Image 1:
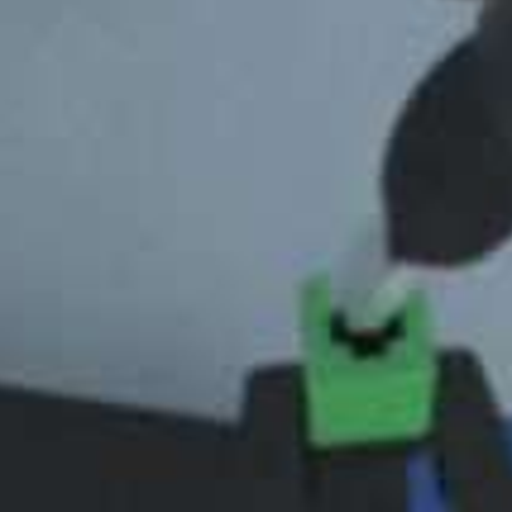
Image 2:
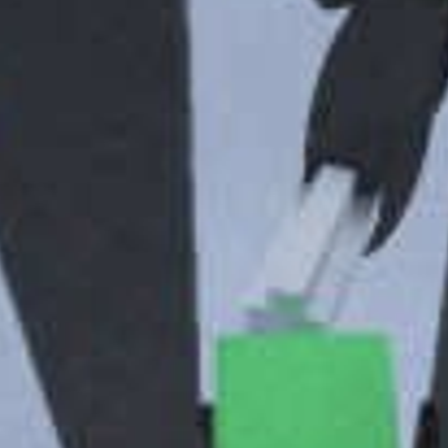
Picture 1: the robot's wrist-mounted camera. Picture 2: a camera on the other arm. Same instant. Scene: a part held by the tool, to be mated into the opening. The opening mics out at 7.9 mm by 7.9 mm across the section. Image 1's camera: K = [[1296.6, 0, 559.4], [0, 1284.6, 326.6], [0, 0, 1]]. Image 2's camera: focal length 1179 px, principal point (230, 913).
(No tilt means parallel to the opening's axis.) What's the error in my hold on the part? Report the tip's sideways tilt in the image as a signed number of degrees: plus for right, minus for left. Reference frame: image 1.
-20°
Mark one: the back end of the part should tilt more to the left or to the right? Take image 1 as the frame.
left
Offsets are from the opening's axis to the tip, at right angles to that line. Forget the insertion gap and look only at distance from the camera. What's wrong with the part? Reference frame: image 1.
Too close to the camera.
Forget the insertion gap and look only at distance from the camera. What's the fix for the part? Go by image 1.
Move it away from the camera.
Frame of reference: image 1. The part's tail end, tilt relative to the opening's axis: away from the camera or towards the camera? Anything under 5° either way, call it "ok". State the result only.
ok
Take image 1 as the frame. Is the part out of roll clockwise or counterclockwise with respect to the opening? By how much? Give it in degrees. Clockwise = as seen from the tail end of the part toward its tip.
0°
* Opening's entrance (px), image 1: (366, 325)
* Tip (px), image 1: (359, 300)
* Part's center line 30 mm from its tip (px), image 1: (474, 149)
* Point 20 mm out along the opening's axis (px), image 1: (368, 234)
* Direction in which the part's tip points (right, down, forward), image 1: [-0.47, 0.44, 0.77]
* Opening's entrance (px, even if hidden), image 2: (298, 400)
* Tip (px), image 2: (284, 327)
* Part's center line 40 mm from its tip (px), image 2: (406, 48)
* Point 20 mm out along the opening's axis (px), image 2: (289, 239)
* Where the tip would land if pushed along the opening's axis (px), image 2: (287, 392)
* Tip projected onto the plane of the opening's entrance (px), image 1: (358, 332)
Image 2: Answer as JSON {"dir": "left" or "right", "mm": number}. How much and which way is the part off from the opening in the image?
{"dir": "left", "mm": 0.9}
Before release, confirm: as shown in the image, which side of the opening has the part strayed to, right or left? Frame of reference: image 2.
Left
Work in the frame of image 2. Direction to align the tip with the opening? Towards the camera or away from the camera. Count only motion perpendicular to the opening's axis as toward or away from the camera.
Away
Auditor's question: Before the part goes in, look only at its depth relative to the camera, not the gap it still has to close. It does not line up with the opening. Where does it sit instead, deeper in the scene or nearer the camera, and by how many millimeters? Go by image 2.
Nearer the camera, 0.9 mm
